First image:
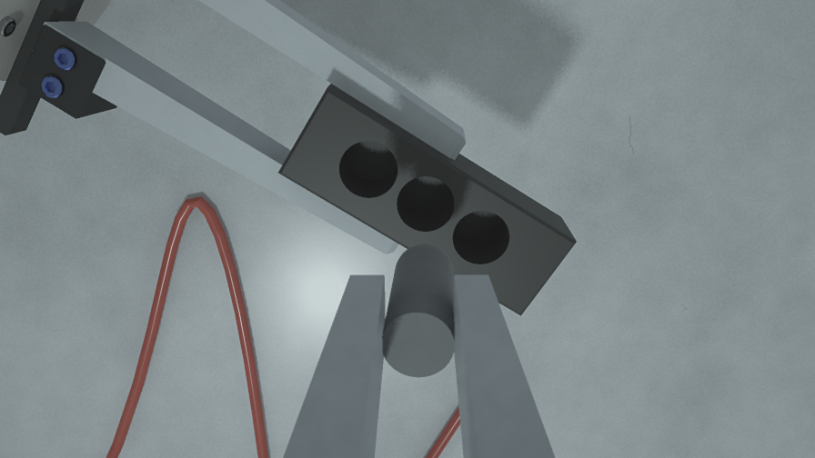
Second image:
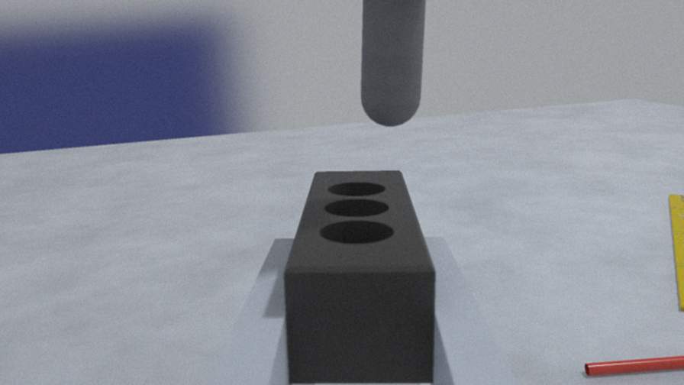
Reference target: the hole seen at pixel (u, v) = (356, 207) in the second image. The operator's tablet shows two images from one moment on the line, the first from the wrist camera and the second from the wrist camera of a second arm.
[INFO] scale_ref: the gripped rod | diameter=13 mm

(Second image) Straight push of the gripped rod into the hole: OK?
No. Move the gripped rod 7.3 mm left and 4.6 mm toward the camera. Then push it straight in.
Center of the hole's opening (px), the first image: [425, 204]
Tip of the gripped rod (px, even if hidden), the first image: [425, 262]
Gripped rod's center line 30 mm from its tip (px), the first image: [419, 322]
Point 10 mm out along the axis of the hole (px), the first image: [425, 216]
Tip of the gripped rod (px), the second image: [389, 125]
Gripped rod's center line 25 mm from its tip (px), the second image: [394, 6]
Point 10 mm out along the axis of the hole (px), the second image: [356, 162]
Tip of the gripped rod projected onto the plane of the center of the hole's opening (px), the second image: [389, 201]
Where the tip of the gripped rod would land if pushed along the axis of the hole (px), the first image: [424, 237]

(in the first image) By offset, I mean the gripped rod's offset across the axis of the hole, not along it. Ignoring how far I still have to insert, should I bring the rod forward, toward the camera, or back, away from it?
I should bring it forward.

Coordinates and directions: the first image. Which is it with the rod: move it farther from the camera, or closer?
Move it closer to the camera, 8.7 mm.
